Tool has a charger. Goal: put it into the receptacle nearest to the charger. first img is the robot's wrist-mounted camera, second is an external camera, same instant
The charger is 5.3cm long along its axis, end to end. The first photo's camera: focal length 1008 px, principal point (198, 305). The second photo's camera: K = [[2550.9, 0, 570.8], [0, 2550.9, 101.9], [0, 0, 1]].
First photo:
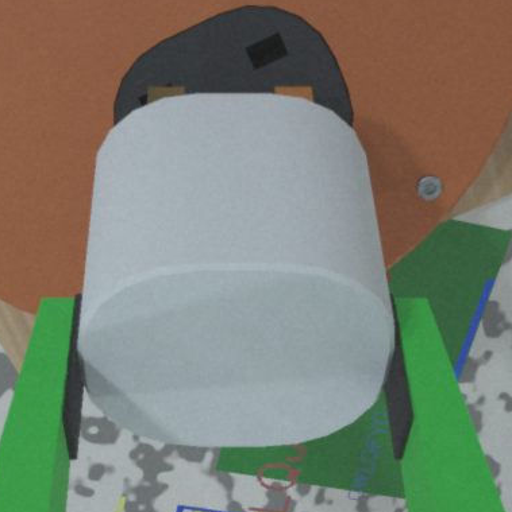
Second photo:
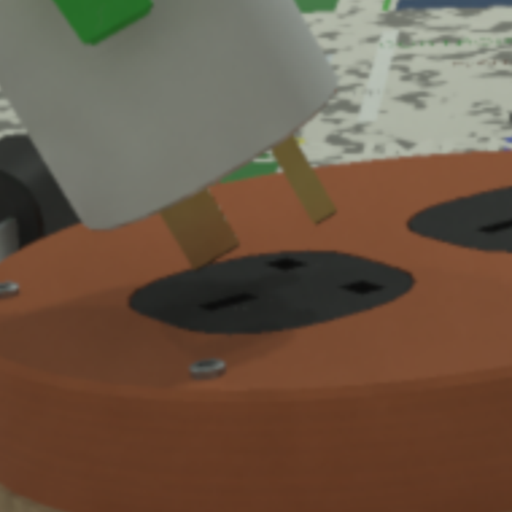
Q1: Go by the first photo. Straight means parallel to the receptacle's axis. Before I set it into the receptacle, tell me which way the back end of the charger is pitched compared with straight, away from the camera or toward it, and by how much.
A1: Away from the camera by 23°
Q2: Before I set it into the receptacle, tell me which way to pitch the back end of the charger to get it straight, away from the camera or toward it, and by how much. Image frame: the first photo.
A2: Toward the camera by 23°
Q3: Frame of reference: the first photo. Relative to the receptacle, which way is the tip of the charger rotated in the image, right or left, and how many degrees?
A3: Right, 3 degrees
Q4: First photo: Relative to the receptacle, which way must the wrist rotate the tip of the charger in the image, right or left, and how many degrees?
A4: Left, 3 degrees
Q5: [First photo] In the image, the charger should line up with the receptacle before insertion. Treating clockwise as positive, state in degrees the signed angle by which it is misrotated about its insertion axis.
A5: +25°
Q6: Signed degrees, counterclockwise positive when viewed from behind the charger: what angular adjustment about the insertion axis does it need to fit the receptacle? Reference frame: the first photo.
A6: +25
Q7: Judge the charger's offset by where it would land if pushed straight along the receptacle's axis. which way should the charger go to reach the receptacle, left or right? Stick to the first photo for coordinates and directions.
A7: right
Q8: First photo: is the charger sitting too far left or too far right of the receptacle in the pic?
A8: too far left
